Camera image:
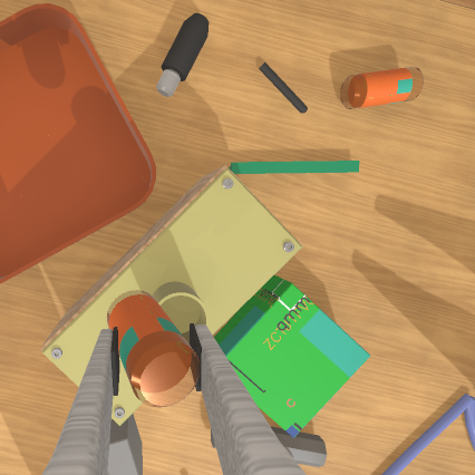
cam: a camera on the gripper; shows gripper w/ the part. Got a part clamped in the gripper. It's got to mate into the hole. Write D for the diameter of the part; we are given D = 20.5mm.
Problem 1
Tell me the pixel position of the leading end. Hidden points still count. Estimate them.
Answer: [132, 313]

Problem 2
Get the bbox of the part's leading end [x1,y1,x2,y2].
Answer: [111, 293, 152, 332]

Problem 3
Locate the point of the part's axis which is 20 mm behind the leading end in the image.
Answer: [146, 338]

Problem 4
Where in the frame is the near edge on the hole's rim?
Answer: [175, 296]

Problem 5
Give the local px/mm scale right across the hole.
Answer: 2.4

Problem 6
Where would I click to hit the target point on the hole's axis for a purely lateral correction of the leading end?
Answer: [184, 329]

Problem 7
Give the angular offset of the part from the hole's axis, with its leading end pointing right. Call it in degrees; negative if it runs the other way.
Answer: -12

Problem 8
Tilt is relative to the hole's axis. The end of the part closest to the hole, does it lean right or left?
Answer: It leans left.

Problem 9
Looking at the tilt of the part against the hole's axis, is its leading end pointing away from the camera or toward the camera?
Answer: Toward

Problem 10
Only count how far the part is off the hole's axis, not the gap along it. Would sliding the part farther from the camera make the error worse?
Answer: No

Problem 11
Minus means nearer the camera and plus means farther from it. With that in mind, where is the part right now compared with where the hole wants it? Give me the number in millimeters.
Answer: -10.4 mm

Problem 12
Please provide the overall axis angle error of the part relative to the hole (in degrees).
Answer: 17
